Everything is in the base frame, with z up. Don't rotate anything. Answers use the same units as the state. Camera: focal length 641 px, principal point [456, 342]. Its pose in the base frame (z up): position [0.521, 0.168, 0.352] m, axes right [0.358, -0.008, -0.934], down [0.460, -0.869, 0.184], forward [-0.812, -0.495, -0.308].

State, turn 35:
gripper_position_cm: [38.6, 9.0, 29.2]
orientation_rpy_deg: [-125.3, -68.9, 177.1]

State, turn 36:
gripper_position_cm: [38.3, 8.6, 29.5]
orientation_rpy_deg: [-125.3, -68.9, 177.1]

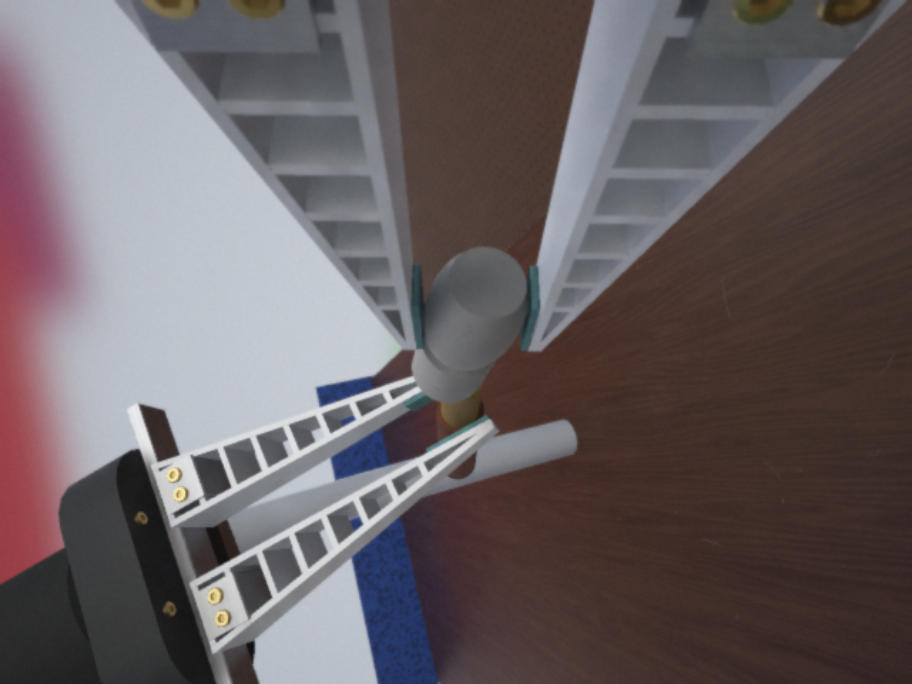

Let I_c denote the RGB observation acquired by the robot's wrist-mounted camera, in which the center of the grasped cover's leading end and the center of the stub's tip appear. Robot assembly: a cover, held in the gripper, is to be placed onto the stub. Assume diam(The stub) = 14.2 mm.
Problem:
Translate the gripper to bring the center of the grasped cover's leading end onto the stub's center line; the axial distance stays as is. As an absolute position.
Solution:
[38.4, 8.6, 29.1]
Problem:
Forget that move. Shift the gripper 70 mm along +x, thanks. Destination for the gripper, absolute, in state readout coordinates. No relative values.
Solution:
[45.3, 8.6, 29.5]
